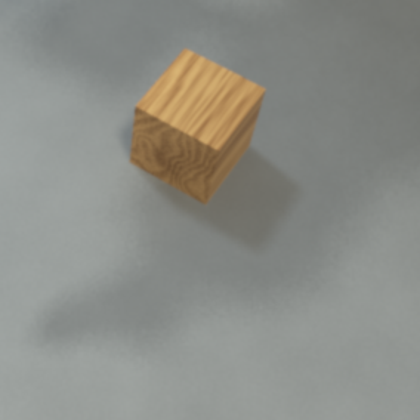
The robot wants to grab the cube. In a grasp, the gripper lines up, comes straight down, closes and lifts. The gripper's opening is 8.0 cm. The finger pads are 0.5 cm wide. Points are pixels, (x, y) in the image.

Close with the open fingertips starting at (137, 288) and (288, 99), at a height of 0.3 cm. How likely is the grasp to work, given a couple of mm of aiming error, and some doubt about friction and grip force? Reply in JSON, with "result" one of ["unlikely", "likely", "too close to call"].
{"result": "too close to call"}
